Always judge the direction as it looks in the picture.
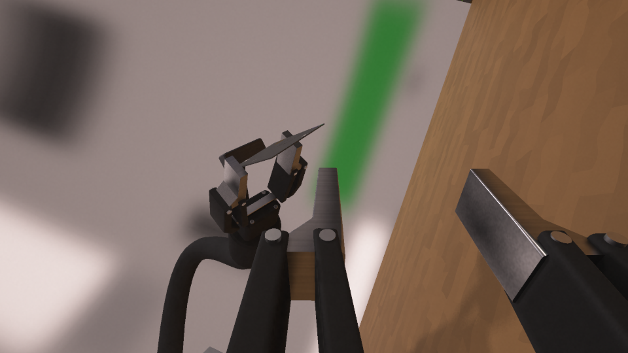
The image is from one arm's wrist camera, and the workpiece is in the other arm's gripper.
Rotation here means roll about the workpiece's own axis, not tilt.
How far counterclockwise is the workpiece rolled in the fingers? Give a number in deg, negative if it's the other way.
+5.2
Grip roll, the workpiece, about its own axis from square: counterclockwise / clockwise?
counterclockwise
